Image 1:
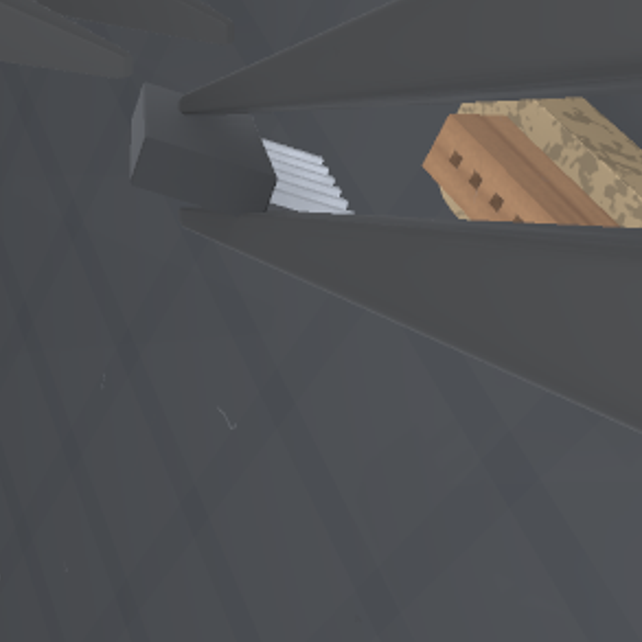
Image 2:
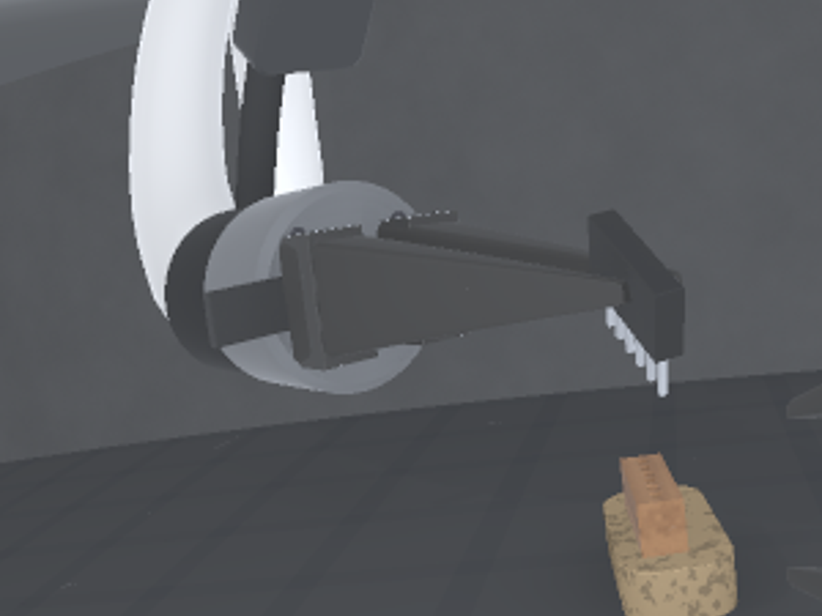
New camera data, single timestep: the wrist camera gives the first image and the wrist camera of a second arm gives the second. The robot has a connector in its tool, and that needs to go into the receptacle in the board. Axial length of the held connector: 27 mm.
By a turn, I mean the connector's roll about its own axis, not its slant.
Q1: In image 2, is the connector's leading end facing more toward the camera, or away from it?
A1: away
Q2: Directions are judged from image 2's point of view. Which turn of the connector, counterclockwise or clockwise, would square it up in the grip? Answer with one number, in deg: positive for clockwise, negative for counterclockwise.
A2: -16
